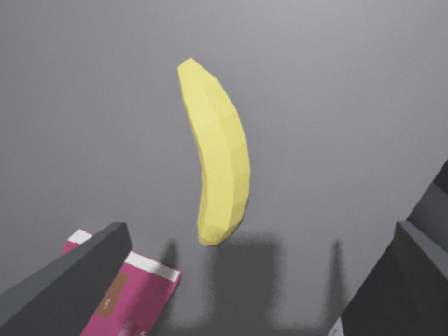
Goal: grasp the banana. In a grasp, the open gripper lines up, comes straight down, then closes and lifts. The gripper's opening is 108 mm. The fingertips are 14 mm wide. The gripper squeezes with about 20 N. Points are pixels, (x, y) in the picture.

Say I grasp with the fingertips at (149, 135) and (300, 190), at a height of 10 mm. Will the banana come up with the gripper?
Yes.
